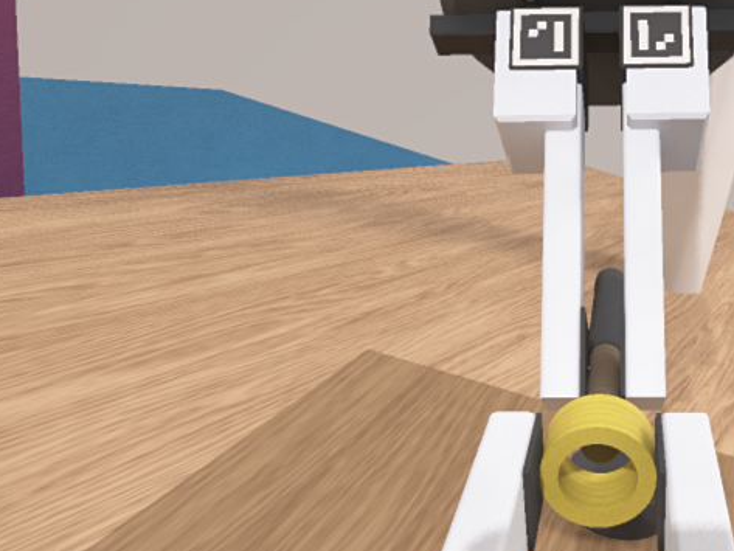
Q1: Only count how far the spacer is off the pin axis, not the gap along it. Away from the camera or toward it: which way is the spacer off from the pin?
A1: toward
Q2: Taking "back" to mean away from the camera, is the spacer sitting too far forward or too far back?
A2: too far forward
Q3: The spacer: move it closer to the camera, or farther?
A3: Farther
